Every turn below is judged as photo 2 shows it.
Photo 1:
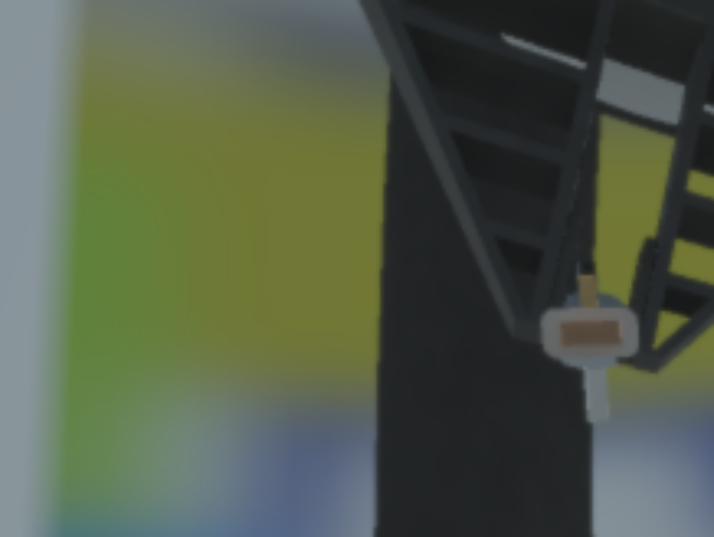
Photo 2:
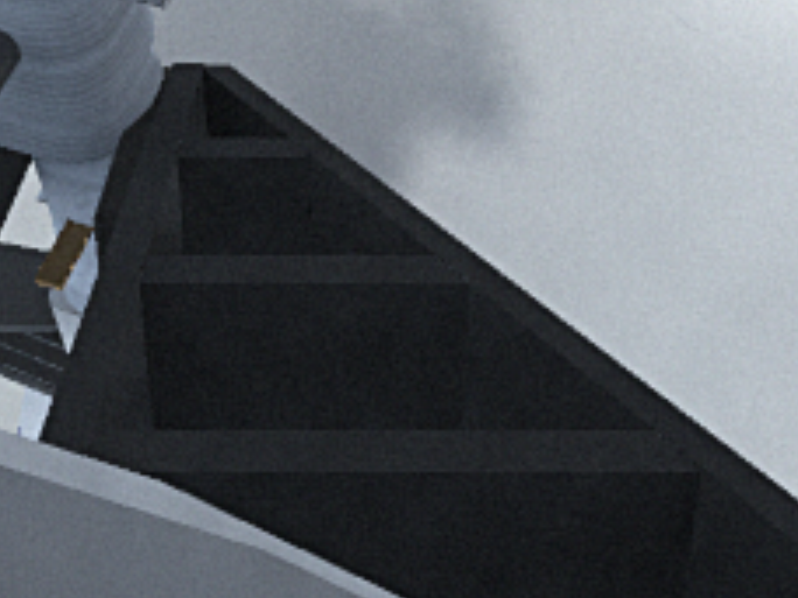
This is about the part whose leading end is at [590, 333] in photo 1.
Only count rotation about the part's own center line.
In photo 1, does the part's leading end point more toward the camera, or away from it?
toward

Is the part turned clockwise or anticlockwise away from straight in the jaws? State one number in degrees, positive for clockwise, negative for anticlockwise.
17
